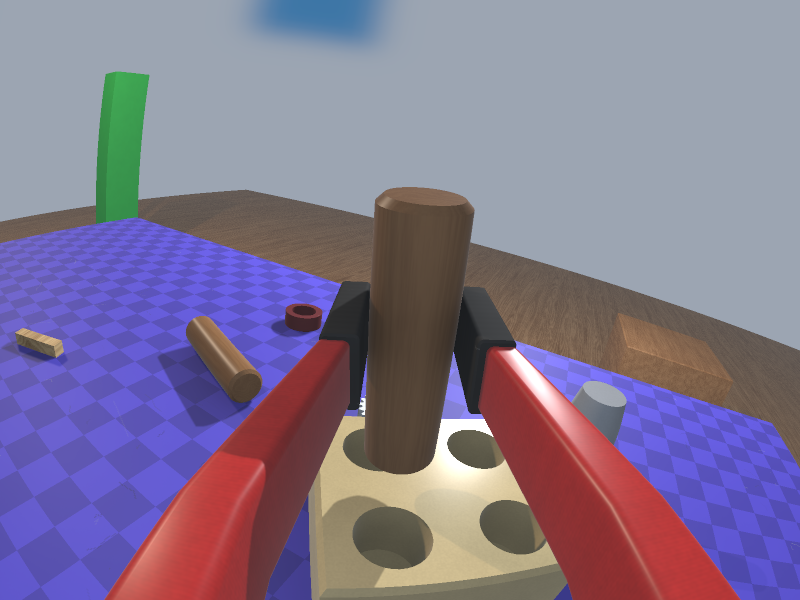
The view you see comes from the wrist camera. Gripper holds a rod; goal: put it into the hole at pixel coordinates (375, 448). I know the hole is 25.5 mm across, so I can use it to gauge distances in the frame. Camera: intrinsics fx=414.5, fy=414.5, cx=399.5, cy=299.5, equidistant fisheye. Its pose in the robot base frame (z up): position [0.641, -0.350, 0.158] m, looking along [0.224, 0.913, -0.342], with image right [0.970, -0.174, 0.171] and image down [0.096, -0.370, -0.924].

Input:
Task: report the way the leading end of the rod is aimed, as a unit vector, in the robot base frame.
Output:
[0.11, 0.09, -0.99]
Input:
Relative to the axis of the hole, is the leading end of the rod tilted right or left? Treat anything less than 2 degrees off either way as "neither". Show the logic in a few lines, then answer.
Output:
Leading end at (399, 451)
50 mm back along its center line: (412, 326)
If it were straight, that would be at (429, 319)
The difference has a component of 15.0 px left
At about 3.58 px/mm, that's 15.0 / 3.58 = 4.2 mm
Its tail end leans asin(4.2 / 50) = 5° that way, so its leading end points right
Answer: Right
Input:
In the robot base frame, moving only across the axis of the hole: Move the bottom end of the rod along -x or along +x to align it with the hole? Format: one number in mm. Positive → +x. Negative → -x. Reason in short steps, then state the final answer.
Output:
Move right ≈ -8.7 mm, along [0.96, -0.28, 0.00]
Move farther from the camera ≈ 13.8 mm, along [0.28, 0.96, 0.00]
x: -8.7 × 0.96 + 13.8 × 0.28 = -4.5 mm
Answer: -4.5
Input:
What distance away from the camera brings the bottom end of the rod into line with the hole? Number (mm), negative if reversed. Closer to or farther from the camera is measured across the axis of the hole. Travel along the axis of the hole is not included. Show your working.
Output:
Leading end at (399, 451), hole at (375, 448)
Gap along the axis ≈ 12.8 mm
Pushed straight in, it lands at (393, 477)
Its miss has a component of 24.5 px closer to the camera
Scale that way ≈ 1.77 px/mm
Offset = 24.5 / 1.77 = 13.8 mm
Answer: 13.8
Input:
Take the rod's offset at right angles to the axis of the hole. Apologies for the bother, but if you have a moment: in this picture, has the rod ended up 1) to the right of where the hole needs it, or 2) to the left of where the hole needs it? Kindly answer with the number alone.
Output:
1
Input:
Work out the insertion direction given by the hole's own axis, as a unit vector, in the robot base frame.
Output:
[0.00, 0.00, -1.00]
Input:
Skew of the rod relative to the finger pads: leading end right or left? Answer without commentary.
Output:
Left
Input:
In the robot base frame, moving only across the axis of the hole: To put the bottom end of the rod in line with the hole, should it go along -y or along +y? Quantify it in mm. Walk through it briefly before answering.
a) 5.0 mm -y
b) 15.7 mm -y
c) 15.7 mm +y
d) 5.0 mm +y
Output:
Move right ≈ -8.7 mm, along [0.96, -0.28, 0.00]
Move farther from the camera ≈ 13.8 mm, along [0.28, 0.96, 0.00]
y: -8.7 × -0.28 + 13.8 × 0.96 = 15.7 mm
Answer: c
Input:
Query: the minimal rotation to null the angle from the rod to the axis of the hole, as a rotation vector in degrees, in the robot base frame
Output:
[-5, 7, 0]
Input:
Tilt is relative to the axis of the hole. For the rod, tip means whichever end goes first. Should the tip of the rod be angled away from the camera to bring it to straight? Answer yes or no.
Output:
no
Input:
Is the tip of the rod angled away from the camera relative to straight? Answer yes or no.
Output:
yes
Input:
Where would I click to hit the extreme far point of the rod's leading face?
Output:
(402, 431)
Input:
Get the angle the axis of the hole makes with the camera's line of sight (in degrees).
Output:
49 degrees
